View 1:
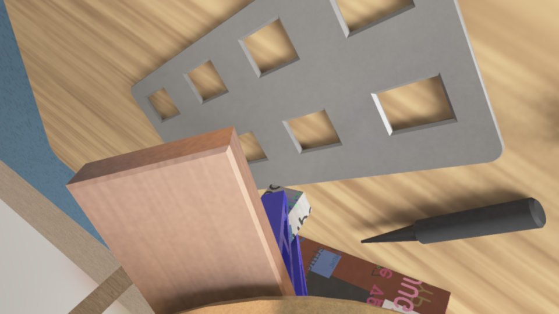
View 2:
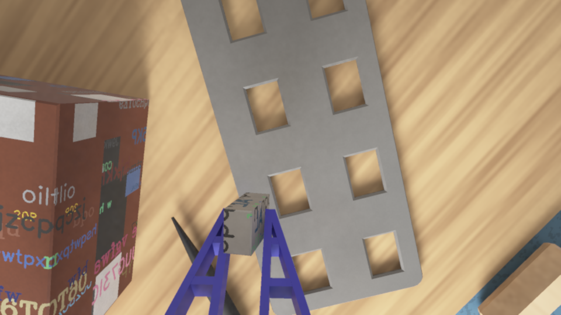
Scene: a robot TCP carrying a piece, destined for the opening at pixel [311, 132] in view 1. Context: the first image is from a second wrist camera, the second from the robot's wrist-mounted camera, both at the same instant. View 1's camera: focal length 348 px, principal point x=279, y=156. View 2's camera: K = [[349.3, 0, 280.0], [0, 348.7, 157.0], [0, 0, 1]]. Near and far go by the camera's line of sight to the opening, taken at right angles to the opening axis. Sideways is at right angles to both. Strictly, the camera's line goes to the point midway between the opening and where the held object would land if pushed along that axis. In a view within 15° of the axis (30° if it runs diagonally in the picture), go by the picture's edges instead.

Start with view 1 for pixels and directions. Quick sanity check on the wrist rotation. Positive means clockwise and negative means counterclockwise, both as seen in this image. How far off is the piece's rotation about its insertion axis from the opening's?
16°
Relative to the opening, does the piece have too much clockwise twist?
Yes.
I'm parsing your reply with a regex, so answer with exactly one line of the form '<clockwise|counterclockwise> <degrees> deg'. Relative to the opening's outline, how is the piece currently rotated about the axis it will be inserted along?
clockwise 16 deg
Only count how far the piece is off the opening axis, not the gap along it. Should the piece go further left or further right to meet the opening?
left
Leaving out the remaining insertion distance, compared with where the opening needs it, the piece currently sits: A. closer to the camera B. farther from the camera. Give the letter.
B
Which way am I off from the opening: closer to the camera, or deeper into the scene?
Deeper into the scene.
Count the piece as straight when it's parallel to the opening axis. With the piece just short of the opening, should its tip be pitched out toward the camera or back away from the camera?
Back away from the camera
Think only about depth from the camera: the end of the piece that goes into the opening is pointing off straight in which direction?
Toward the camera
